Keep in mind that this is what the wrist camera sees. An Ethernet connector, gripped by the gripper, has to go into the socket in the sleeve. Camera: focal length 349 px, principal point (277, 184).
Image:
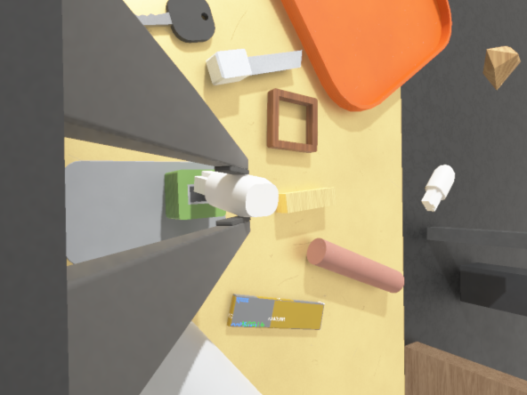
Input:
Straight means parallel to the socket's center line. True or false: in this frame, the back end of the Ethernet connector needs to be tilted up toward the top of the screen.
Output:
True
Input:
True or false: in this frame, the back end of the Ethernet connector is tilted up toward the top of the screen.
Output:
False
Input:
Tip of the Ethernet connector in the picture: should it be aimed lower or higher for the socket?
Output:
lower
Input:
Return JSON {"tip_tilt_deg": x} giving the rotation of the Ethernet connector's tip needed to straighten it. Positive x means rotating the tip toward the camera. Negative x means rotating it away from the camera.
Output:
{"tip_tilt_deg": -3.6}
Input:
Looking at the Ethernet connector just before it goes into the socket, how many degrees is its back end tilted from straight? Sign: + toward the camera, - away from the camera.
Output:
-3.6°
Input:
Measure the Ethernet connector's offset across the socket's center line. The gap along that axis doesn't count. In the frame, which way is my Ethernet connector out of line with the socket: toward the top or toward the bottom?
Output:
top
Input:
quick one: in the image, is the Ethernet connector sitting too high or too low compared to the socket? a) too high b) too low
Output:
a
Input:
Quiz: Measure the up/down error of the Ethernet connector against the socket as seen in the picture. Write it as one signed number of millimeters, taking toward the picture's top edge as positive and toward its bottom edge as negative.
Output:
+4.4 mm
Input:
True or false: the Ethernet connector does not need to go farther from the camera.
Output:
True
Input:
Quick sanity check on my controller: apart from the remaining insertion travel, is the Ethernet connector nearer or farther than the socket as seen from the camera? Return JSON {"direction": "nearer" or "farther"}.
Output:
{"direction": "farther"}
